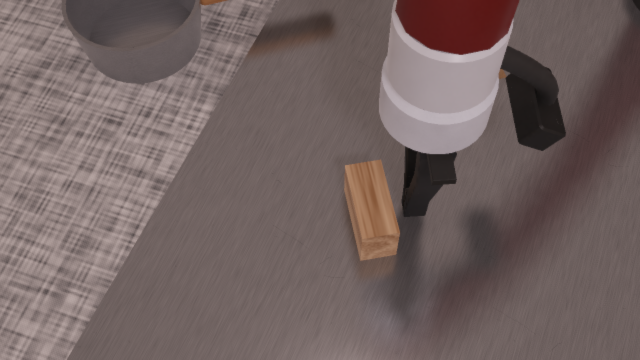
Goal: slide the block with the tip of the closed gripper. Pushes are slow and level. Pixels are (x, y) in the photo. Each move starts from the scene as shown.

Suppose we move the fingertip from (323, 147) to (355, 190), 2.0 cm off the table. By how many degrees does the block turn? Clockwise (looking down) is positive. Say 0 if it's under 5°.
0

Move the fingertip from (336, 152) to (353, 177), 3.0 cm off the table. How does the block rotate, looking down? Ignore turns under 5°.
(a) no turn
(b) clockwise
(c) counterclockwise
a

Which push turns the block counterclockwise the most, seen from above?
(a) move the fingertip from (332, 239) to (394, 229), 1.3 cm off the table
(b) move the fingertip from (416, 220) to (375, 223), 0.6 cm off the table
(a)
